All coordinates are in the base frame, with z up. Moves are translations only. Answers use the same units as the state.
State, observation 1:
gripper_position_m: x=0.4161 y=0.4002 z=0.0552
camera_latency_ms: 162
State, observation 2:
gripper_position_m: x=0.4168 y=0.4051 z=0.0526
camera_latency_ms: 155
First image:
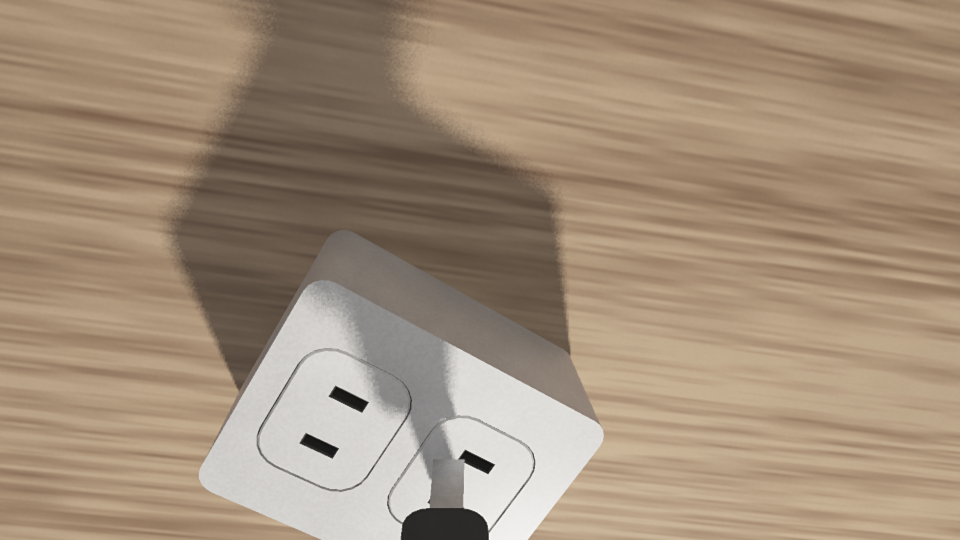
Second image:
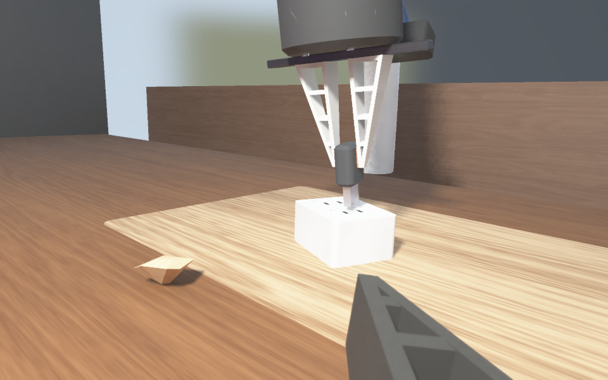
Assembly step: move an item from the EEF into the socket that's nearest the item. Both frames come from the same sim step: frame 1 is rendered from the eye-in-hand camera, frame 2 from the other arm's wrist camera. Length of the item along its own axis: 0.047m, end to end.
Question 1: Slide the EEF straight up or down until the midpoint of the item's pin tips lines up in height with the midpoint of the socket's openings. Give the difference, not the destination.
x=0.0000 y=0.0000 z=-0.0047
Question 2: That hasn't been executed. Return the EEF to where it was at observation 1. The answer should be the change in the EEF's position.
x=-0.0007 y=-0.0049 z=0.0026
